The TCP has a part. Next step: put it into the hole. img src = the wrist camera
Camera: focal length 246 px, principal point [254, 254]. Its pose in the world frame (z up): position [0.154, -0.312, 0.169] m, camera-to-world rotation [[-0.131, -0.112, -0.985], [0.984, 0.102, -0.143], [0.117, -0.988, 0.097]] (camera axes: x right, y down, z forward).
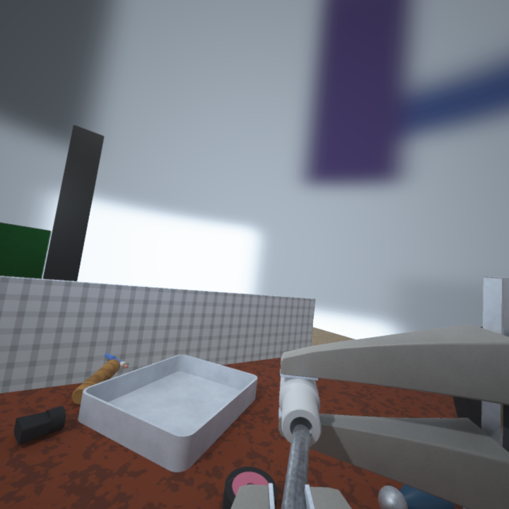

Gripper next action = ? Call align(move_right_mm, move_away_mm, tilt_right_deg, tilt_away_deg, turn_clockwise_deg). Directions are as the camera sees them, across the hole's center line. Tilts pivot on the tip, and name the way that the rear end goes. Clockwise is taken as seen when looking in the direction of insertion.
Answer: align(0.0, -1.2, 6, 1, 0)

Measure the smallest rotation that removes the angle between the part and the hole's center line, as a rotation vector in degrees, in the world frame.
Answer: [1, 0, 7]

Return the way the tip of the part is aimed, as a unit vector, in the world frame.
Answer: [-0.99, 0.11, 0.08]

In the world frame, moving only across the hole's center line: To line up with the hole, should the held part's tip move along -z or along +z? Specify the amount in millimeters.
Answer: +z, 1.2 mm
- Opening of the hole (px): [301, 428]
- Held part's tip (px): [301, 433]
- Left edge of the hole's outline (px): [289, 428]
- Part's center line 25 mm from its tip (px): [294, 498]
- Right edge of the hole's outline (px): [312, 428]
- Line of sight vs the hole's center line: 33°
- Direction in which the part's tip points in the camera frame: [0.25, 0.04, 0.97]
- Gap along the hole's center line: 0.5 mm
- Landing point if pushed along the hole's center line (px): [301, 432]
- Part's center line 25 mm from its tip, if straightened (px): [306, 502]
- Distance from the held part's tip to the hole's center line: 1.2 mm
